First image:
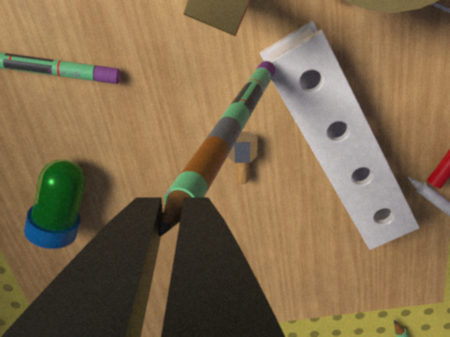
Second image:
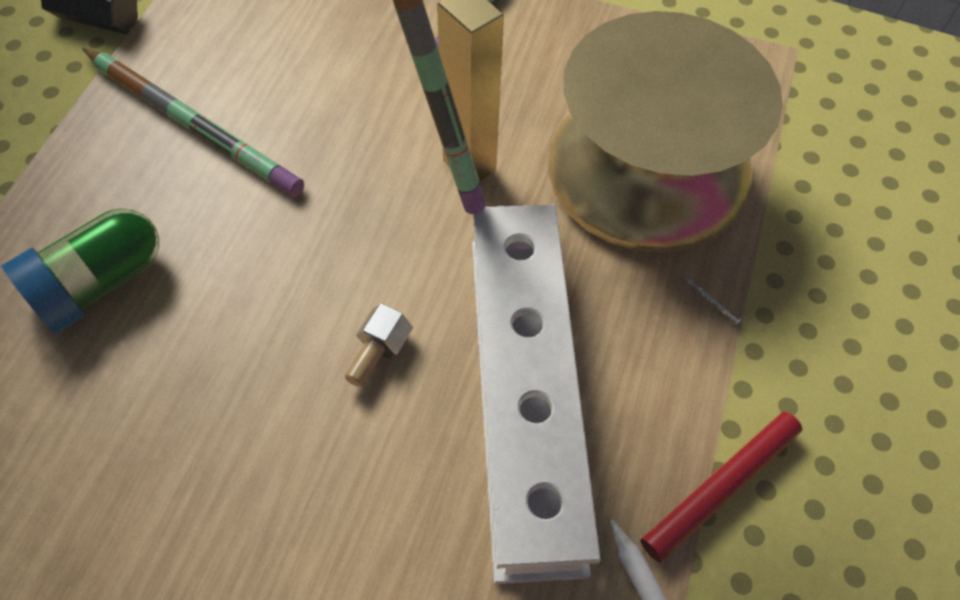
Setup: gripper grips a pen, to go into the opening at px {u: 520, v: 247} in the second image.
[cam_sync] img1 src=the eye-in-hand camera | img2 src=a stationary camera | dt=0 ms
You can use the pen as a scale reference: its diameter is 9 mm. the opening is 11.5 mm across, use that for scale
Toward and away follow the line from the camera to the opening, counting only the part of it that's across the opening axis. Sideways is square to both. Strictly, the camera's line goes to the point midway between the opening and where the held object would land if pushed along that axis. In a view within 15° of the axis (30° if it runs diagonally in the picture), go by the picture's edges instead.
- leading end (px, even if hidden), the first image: (266,69)
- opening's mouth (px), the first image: (311,81)
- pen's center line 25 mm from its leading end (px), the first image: (257,84)
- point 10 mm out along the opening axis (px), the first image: (315,87)
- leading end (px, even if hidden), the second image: (475,207)
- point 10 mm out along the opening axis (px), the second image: (521,232)
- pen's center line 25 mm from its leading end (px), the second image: (460,162)
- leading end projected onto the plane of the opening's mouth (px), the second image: (475,210)
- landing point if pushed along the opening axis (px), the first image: (266,68)

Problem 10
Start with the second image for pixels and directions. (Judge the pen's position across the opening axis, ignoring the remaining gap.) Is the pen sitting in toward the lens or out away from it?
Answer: out

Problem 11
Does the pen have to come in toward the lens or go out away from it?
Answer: in

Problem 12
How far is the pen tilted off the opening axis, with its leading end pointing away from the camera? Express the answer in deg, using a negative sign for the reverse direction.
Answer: -6

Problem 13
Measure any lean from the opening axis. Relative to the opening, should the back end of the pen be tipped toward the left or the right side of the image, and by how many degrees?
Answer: Toward the right side, 14 degrees

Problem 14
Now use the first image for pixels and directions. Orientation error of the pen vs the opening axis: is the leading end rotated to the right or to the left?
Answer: right

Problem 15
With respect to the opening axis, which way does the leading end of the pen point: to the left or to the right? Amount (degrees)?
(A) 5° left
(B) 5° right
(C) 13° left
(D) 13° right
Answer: D
